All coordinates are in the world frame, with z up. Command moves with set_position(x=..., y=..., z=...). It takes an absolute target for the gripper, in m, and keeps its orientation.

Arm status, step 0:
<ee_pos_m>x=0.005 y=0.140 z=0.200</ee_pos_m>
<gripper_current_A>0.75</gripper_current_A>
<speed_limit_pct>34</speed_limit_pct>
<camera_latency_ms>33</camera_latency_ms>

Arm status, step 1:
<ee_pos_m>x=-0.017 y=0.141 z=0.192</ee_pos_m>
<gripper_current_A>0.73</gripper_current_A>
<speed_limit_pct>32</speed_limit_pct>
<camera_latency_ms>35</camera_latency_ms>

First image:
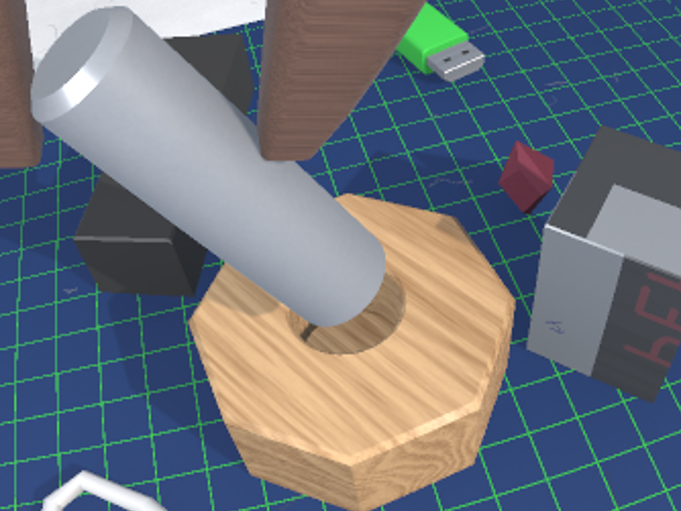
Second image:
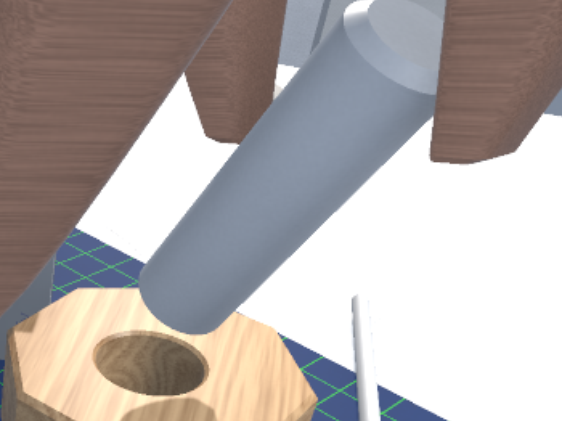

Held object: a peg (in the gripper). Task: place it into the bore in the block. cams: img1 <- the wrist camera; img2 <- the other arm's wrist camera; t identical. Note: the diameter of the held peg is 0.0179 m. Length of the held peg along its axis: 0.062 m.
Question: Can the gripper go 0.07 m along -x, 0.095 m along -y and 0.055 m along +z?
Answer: set_position(x=-0.087, y=0.046, z=0.247)
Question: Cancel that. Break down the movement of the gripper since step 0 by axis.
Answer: x=-0.022 y=0.001 z=-0.008
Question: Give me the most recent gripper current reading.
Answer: 0.73 A
